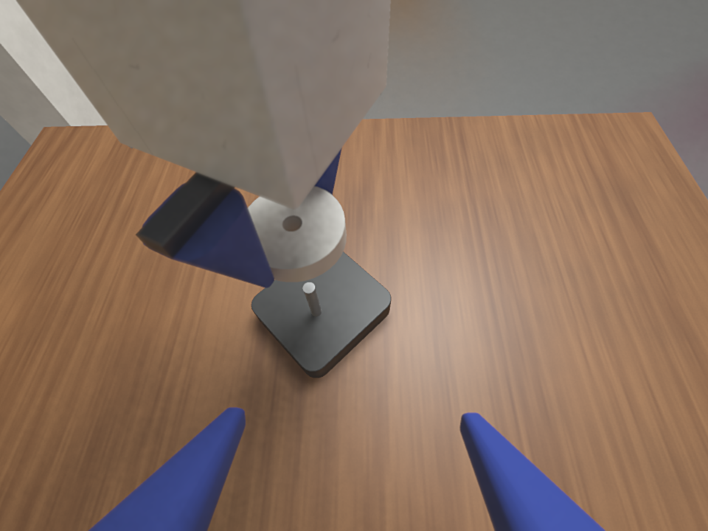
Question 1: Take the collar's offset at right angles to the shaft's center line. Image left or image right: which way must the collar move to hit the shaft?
Image left
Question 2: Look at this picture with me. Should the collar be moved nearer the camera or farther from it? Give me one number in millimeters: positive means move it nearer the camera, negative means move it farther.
+2.6 mm
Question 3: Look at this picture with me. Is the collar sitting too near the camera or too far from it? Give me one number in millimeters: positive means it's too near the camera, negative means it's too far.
-2.6 mm
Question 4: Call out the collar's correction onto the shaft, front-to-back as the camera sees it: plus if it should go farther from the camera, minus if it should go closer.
-2.6 mm
